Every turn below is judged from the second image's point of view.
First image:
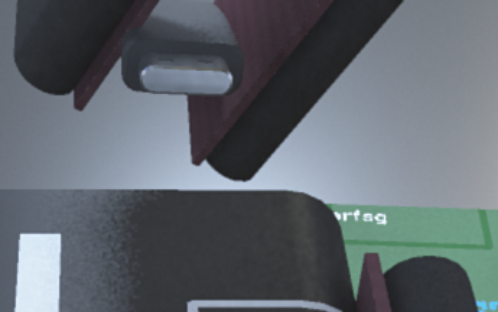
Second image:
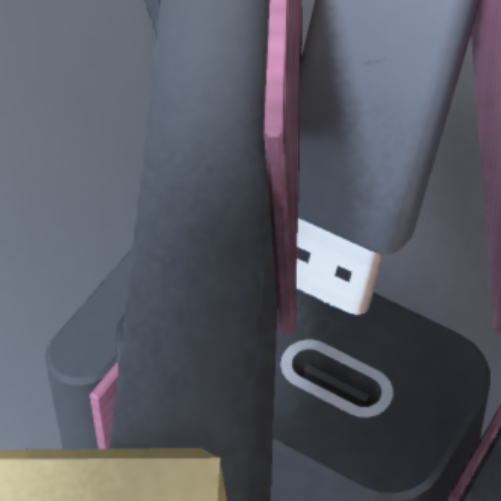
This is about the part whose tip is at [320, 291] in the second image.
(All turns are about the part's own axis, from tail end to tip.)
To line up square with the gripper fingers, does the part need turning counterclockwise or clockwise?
Counterclockwise

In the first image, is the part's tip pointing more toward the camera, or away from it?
Toward

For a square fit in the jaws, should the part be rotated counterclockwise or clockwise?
Counterclockwise
